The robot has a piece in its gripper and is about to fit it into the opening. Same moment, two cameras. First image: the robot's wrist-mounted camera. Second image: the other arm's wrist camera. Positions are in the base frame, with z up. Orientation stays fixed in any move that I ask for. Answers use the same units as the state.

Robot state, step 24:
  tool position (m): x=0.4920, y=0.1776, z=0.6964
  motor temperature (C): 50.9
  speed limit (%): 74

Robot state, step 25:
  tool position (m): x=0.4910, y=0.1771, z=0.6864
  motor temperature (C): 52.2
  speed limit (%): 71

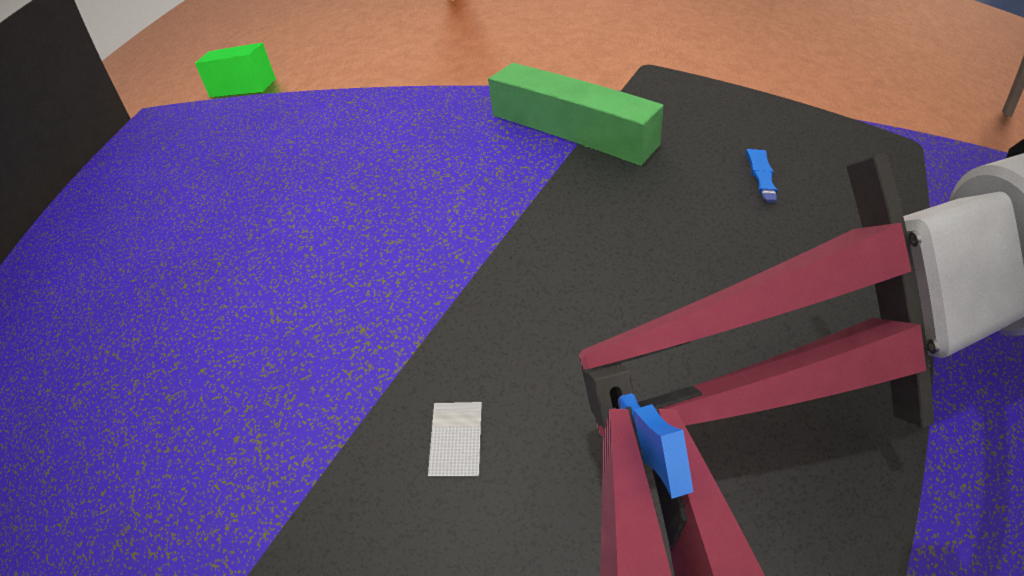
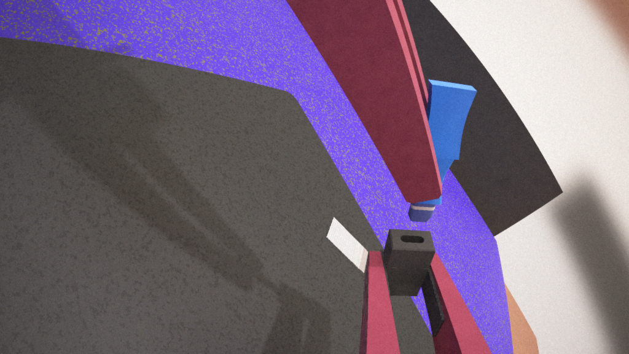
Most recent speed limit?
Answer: 71%
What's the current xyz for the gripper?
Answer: x=0.4910, y=0.1771, z=0.6864
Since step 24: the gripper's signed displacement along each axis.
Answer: x=-0.0010, y=-0.0005, z=-0.0100
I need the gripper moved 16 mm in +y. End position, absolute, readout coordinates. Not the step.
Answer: x=0.4910, y=0.1931, z=0.6864
